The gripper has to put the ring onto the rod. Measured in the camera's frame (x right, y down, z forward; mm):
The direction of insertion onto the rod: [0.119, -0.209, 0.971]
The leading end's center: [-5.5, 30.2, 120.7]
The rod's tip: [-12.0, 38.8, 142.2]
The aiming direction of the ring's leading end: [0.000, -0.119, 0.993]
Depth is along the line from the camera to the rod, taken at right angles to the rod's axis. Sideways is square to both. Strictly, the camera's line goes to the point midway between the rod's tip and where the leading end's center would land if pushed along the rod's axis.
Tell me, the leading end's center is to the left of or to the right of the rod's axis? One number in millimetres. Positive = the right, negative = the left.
4
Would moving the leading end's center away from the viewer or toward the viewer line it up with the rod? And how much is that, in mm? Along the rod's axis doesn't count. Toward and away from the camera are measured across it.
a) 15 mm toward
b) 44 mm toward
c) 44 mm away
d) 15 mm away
d
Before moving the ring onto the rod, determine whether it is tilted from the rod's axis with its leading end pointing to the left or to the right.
left
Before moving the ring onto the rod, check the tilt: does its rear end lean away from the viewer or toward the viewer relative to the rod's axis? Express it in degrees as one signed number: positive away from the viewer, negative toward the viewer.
-7
